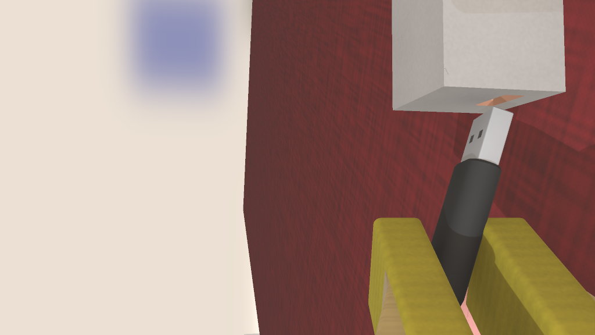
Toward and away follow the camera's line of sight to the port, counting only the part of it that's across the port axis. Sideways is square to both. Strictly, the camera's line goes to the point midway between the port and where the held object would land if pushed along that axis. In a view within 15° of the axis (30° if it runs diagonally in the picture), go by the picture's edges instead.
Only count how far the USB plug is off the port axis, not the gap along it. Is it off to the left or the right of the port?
left

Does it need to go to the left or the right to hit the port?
right

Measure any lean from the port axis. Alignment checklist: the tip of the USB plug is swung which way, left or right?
right

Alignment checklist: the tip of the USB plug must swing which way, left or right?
left

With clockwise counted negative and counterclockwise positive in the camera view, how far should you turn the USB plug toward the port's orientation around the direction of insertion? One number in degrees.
-10°

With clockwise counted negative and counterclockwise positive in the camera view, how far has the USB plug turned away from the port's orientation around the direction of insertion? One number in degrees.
+10°

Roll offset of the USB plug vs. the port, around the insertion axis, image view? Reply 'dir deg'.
ccw 10

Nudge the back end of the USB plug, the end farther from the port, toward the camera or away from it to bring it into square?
Away from it

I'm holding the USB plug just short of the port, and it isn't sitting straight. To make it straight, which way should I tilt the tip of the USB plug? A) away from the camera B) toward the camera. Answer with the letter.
B
